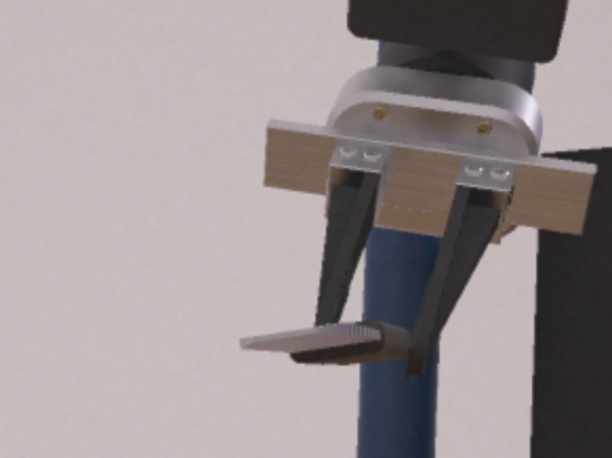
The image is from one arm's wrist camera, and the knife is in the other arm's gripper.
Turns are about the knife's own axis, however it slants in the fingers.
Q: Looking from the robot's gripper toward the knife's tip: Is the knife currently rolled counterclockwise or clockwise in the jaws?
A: Clockwise
